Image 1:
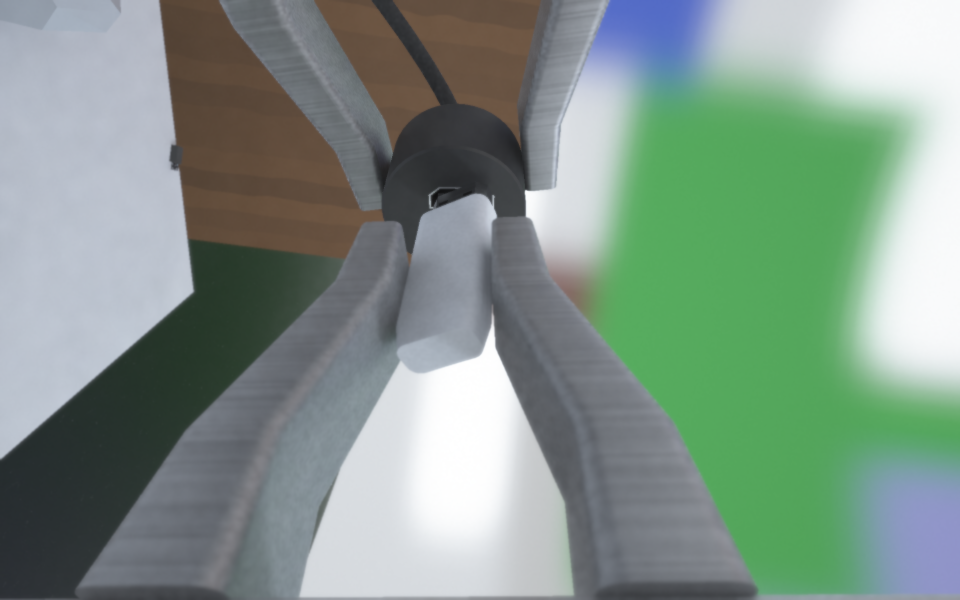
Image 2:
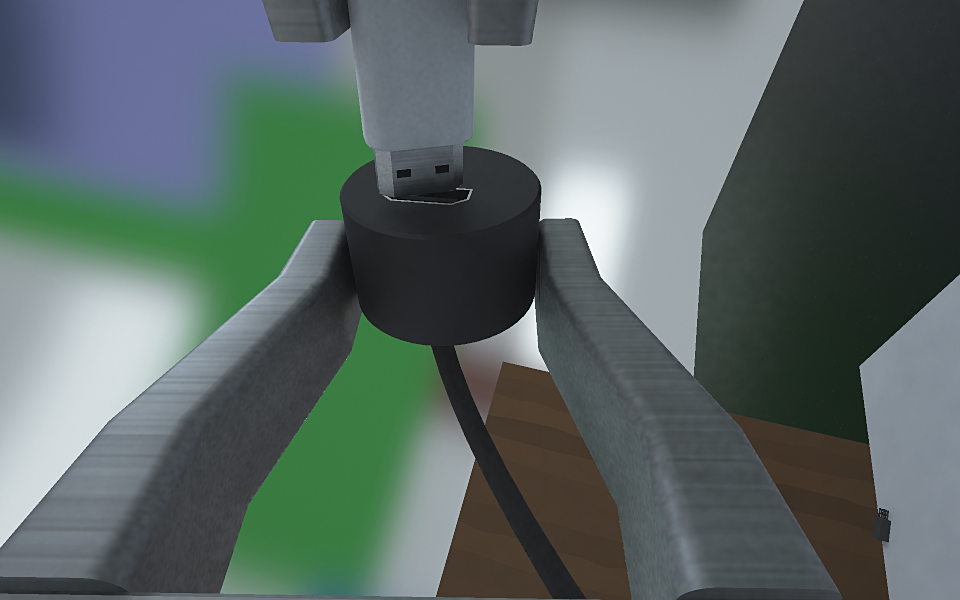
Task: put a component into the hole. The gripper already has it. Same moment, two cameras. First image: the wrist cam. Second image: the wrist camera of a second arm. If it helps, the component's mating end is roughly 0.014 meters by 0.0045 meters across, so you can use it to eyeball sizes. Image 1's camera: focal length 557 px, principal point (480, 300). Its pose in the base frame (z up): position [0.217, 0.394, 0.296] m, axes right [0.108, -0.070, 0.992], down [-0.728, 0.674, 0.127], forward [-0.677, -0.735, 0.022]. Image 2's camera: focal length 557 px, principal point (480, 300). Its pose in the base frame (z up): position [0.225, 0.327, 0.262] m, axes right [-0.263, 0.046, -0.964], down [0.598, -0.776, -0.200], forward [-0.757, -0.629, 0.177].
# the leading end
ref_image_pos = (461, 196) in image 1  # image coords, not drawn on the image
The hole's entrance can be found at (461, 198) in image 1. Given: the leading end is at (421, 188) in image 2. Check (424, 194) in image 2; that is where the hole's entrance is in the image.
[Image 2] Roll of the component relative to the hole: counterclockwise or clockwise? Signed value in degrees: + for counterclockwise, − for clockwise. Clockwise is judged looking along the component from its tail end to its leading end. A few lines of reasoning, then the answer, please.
Across its leading end, its midline runs from (379, 193) to (462, 183)
Matched to the hole, that would run from (381, 184) to (462, 193)
So it's rolled about 26° counterclockwise
Final answer: 26
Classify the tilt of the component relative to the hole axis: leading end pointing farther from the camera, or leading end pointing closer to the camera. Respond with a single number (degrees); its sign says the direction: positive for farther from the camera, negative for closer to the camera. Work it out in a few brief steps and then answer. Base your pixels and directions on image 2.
If it were straight, the component would be seen about 63° from end-on
It's seen about 62° from end-on
Its tail end leans 63 - 62 = 1° closer to the camera, so its leading end points farther from the camera
Final answer: 1
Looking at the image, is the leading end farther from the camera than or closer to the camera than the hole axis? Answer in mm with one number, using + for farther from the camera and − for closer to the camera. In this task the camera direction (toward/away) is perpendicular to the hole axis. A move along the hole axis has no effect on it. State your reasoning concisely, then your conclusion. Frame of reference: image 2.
Image 2: leading end at (421, 188), hole at (424, 194)
Image 1: leading end at (461, 196), hole at (461, 198)
Let g be the gap along the axis, d the offset away from image 2's camera, and s the offset to the right in image 2
s ≈ -0.5 mm
In image 2 it looks 1.0 mm out along the axis: 0.89 g + 0.46 d = 1.0
In image 1 it looks -0.4 mm out along the axis: 0.54 g + 0.79 d + 0.29 s = -0.4
Solving: g = 2.0 mm, d = -1.7 mm
Final answer: -1.7
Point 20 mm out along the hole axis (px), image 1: (458, 249)
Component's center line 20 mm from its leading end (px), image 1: (454, 247)
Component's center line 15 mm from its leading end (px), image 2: (416, 98)
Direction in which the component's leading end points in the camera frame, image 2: [-0.02, 0.77, 0.64]
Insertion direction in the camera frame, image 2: [0.01, 0.79, 0.62]
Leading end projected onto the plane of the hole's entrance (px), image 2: (422, 199)
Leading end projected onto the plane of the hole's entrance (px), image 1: (461, 192)
